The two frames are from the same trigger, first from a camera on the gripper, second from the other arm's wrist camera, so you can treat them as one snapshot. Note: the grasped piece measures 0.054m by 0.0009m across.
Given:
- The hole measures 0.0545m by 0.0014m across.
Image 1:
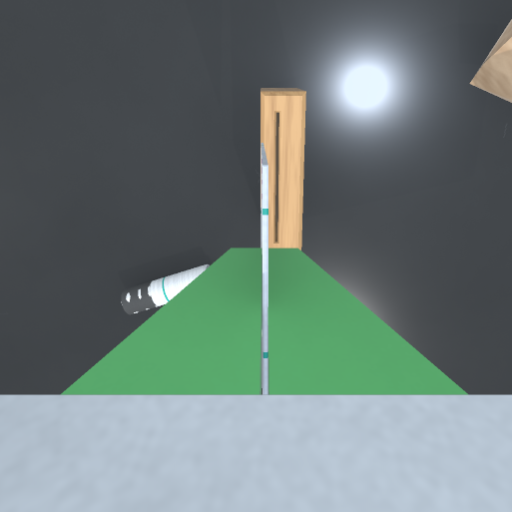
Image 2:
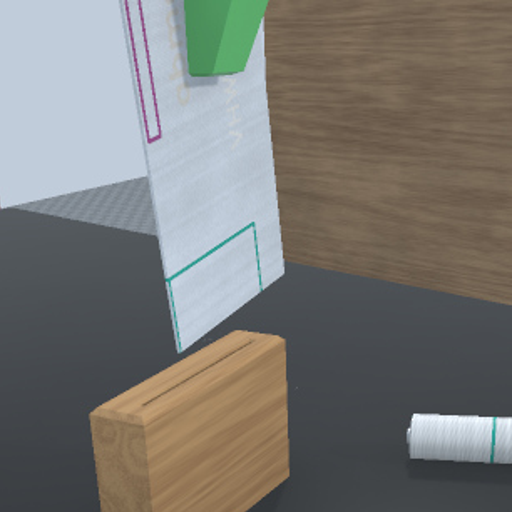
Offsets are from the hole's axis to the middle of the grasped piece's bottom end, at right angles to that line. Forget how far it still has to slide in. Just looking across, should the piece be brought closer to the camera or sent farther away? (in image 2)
closer

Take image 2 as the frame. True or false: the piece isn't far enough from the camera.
False

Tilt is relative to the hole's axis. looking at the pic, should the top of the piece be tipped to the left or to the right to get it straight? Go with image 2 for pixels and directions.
right

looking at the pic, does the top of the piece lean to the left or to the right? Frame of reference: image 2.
left

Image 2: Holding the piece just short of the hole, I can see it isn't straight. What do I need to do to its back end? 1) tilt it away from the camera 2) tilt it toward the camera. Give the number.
1

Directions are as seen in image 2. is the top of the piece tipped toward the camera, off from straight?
yes
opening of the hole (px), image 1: (277, 180)
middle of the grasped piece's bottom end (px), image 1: (262, 214)
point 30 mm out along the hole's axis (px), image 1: (280, 203)
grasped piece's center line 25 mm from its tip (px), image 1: (262, 232)
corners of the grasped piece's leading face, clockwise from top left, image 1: (260, 146), (263, 146), (263, 278), (261, 278)
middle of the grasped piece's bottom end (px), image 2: (234, 311)
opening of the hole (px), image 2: (200, 369)
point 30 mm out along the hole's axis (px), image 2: (193, 262)
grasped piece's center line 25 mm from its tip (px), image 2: (222, 221)
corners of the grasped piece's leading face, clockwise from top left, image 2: (180, 350), (279, 275), (282, 275), (183, 351)
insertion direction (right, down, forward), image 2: [0.08, 0.89, 0.44]
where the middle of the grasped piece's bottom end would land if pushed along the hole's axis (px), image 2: (237, 362)
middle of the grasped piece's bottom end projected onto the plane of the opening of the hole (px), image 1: (262, 202)

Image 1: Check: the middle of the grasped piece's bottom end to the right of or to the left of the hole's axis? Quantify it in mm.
6.5 mm left

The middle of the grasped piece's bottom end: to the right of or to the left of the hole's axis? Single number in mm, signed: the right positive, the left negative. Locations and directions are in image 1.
-6.5
